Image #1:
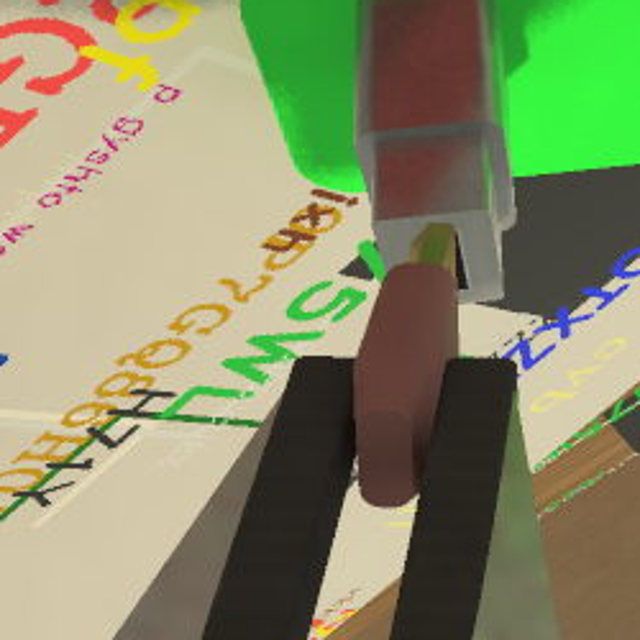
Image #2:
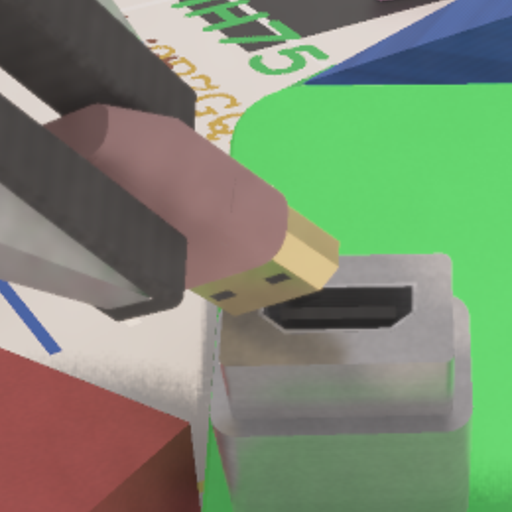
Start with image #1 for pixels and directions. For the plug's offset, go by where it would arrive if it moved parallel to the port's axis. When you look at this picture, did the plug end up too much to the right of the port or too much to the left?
left
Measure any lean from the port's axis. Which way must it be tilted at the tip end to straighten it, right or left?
left
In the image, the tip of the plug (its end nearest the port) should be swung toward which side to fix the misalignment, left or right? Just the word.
left
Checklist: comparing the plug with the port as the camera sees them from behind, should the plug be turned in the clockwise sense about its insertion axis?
No
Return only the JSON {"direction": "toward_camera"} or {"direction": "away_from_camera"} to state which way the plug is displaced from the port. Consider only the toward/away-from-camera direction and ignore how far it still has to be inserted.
{"direction": "toward_camera"}
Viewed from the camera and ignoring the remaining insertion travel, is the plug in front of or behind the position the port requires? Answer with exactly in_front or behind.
in_front
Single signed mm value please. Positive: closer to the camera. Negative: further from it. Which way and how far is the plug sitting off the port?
5.3
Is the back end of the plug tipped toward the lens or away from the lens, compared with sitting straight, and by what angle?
Toward the lens, 31°
